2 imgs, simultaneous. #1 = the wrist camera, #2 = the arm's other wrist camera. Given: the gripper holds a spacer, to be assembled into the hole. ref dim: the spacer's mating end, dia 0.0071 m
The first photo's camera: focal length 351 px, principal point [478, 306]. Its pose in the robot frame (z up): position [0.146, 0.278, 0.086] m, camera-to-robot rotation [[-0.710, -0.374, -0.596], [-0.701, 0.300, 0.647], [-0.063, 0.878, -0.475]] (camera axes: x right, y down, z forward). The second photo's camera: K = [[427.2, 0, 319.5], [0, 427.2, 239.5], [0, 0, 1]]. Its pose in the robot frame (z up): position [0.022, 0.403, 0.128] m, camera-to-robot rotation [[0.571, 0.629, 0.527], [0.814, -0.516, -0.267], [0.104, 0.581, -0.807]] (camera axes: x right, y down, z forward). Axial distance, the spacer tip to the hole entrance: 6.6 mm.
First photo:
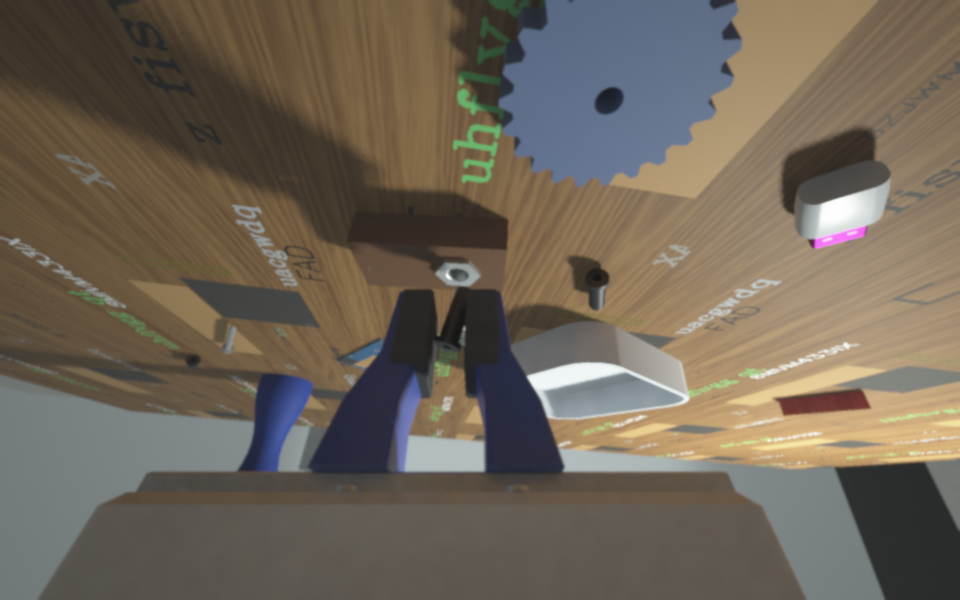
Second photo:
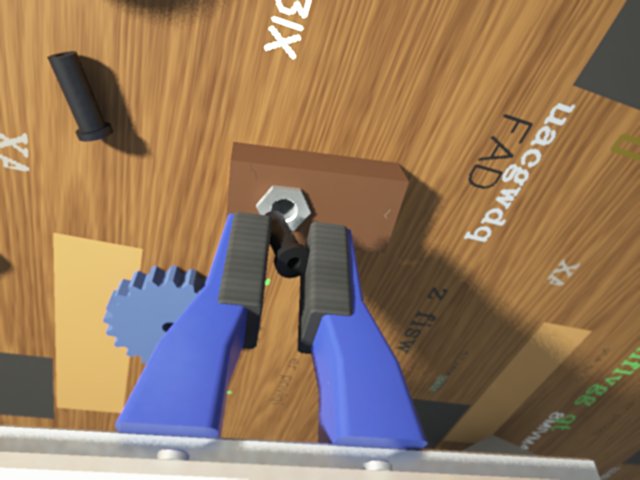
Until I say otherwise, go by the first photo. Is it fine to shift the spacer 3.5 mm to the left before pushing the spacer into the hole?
No. Swing the spacer's back end 12.6° to the right and 5.7° toward the viewer, pivoting on its tip. Then make that move, and slide it straight in.
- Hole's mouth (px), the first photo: [457, 275]
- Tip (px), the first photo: [465, 291]
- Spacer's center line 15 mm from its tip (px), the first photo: [452, 328]
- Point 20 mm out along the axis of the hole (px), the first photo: [452, 324]
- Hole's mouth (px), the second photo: [283, 210]
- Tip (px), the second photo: [272, 221]
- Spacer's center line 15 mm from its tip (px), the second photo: [286, 248]
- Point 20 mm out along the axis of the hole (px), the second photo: [286, 249]
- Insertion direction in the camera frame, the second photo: [-0.10, -0.58, 0.81]
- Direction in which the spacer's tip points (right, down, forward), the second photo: [-0.34, -0.52, 0.78]
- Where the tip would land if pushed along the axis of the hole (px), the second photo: [272, 209]
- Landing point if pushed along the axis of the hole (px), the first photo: [467, 275]
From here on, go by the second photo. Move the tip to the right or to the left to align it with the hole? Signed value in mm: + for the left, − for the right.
-3.5
